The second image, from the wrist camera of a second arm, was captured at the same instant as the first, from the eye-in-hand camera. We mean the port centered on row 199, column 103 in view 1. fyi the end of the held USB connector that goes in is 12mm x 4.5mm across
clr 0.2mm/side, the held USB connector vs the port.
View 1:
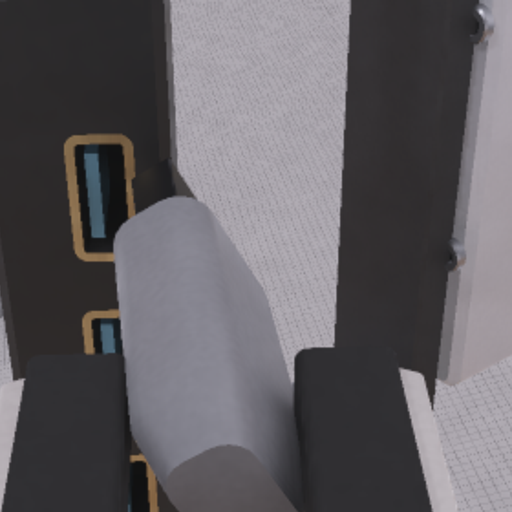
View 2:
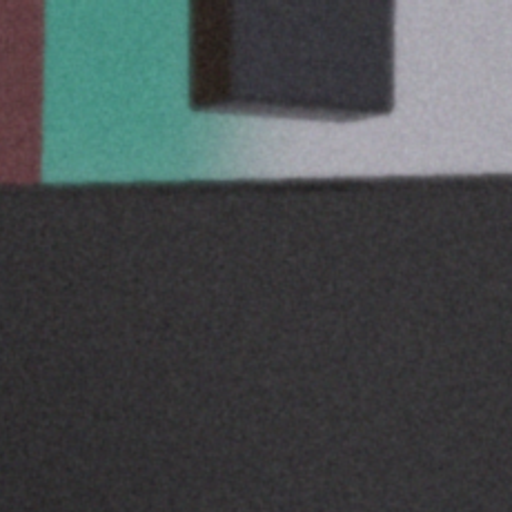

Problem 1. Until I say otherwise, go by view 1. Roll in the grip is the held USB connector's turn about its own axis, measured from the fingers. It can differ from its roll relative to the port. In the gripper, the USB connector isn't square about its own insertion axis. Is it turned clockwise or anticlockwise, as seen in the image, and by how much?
anticlockwise, 29°
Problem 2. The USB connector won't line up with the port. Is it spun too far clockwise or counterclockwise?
It's spun 29° too far counterclockwise.
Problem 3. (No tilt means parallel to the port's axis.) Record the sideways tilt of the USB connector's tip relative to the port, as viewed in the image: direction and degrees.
Left, 5°
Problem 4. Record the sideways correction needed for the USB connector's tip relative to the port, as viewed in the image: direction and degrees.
Right, 5°
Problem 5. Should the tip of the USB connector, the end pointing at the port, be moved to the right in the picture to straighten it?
Yes
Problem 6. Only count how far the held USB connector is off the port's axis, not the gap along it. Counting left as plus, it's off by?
-7.9 mm
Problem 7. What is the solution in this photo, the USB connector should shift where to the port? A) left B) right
A
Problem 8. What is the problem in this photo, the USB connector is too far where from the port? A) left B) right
B
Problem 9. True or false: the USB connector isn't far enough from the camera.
True
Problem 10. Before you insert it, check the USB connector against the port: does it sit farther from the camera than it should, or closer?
Closer
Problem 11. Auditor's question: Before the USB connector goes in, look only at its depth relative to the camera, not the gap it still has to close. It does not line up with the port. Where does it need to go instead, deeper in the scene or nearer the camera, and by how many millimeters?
Deeper in the scene, 0.9 mm
